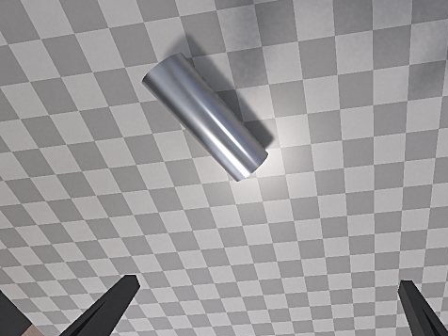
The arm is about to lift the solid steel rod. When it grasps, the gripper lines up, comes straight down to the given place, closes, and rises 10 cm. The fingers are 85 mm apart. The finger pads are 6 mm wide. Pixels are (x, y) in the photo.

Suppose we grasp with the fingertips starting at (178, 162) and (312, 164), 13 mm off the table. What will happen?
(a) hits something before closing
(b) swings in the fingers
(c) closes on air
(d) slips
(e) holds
d
